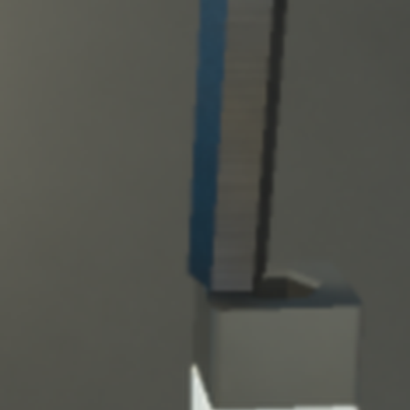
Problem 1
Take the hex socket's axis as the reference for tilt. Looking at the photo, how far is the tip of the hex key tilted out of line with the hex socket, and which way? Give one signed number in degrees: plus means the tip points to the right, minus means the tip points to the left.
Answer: -2°
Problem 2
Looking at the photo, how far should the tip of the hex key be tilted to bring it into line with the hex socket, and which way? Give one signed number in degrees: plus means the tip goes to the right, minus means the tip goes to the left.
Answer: 2°
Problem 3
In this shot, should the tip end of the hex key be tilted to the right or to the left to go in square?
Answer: It should be tilted to the right.
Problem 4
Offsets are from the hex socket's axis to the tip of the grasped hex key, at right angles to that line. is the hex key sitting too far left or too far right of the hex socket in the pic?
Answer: too far left
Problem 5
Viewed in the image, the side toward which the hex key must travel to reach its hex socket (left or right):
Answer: Right
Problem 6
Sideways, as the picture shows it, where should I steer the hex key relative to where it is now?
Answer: Further right
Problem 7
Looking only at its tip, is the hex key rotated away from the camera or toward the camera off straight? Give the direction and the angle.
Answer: Away from the camera, 11°
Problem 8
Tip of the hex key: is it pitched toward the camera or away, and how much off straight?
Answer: Away, 11°
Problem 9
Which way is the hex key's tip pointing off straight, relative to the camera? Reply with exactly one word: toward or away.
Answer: away
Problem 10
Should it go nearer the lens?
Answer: No
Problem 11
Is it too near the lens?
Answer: Yes
